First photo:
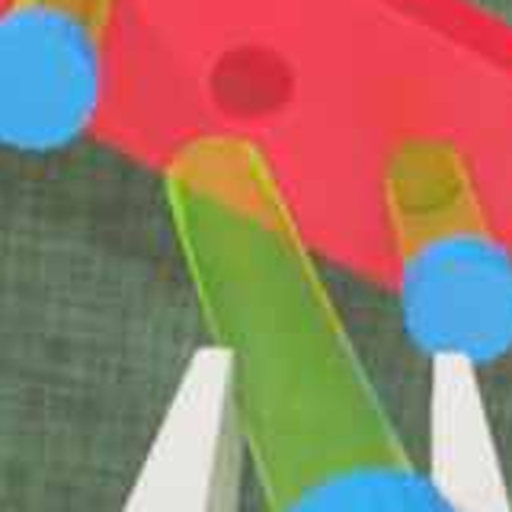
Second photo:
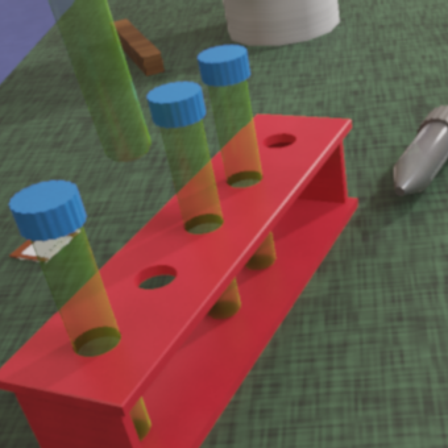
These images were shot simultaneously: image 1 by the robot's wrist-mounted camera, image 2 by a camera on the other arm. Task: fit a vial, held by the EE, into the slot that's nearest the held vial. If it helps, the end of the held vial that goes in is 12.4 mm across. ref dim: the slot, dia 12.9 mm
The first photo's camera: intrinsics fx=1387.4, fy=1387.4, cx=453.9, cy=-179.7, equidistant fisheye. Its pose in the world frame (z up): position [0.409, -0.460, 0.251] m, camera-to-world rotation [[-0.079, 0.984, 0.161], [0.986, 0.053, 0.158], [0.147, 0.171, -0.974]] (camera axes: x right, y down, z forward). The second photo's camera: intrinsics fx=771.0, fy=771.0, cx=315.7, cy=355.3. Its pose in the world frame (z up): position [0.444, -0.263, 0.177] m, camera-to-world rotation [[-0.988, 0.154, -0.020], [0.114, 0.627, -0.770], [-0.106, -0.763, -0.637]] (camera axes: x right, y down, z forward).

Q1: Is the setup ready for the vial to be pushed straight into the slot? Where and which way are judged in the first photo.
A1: No. Tilt the vial's rear end 10° left, pivoting on its tip. Shift the vial 5 mm right and 2 mm away from the camera. Then guide it straight in.
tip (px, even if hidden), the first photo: [215, 177]
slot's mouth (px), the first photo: [252, 85]
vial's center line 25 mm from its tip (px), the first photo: [254, 277]
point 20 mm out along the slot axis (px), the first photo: [253, 137]
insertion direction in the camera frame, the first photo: [-0.15, -0.17, 0.97]
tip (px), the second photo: [128, 149]
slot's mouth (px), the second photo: [155, 277]
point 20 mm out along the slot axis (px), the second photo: [138, 216]
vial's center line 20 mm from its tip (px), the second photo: [105, 80]
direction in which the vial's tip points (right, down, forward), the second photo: [0.10, 0.64, 0.76]
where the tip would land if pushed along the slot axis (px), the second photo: [161, 267]
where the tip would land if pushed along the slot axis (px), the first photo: [219, 73]
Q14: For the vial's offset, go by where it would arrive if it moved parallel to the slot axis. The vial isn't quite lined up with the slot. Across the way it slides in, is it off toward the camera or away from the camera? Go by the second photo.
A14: away
